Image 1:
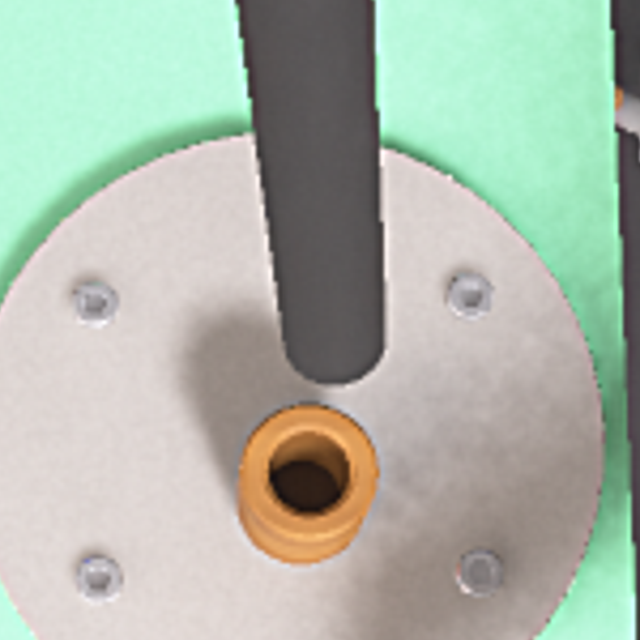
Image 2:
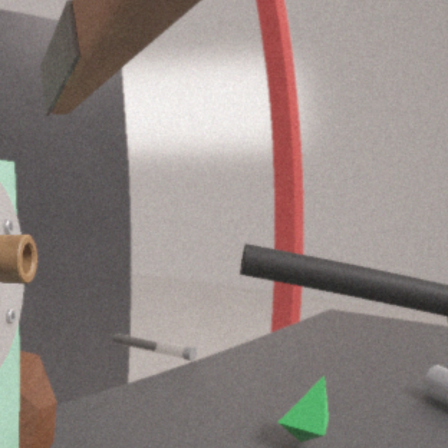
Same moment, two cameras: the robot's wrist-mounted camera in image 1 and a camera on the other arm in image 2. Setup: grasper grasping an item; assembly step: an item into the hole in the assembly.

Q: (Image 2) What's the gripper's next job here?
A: Swing the item's rear end 9° up in the image and 6° towards the camera, pivoting on its tip. Move the item 1.1 mm down in the image and 0.9 mm towards the camera. Then slide it straight in.
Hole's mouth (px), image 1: (309, 470)
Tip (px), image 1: (334, 337)
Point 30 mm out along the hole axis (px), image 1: (331, 393)
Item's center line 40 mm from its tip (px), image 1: (306, 20)
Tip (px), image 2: (242, 259)
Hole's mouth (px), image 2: (28, 259)
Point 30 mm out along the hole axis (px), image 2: (151, 262)
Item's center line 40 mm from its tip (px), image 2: (406, 291)
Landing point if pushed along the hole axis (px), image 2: (30, 255)
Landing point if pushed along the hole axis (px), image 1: (297, 482)
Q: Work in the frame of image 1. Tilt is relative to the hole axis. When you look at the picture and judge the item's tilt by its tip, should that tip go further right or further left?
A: The tip should go further left.
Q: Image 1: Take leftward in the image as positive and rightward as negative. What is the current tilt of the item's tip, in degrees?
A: -5°
